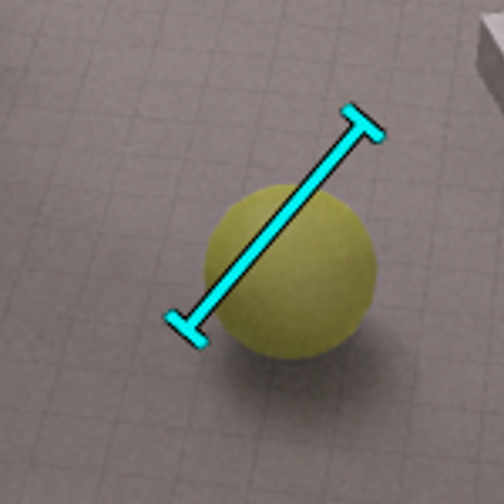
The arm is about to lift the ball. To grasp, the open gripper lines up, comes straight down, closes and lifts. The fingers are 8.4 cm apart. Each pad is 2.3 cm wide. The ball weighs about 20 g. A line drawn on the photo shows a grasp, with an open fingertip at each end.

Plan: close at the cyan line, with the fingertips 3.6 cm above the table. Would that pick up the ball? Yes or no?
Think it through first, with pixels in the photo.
Open fingertips: (186, 329) and (363, 123)
Way in: clear.
The fingers overlap it by 0.3 cm from their tips.
They meet a corner or a slope.
That's too steep for friction to hold.
Answer: No
